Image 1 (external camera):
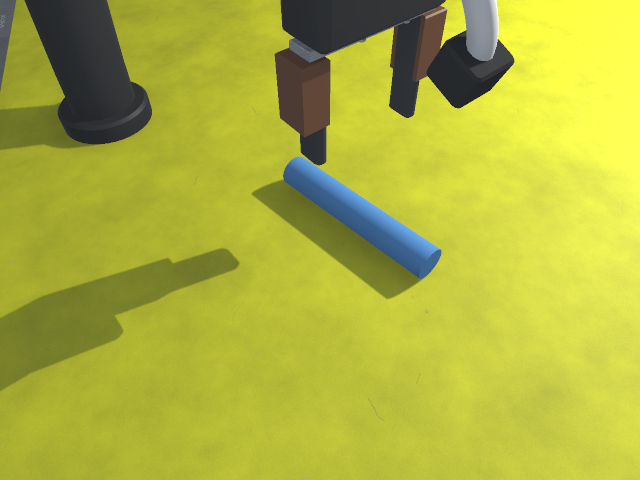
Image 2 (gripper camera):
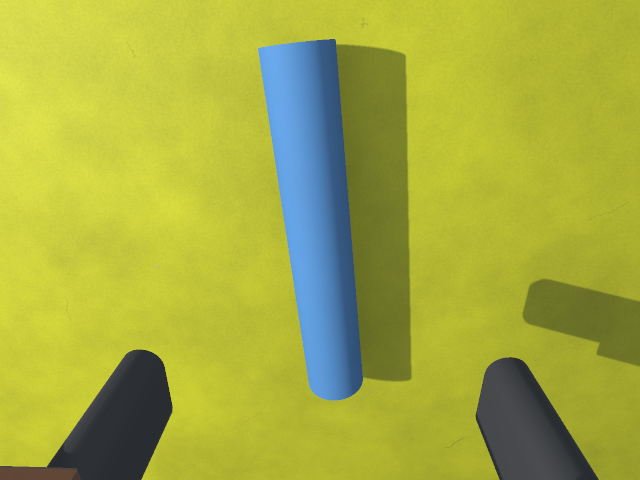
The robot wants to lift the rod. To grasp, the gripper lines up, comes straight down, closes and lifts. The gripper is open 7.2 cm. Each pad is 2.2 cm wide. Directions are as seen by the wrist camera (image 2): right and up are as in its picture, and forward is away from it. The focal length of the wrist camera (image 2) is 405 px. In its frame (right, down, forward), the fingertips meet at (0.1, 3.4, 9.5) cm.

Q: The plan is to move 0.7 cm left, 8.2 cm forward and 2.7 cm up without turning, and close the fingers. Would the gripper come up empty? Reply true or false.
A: false
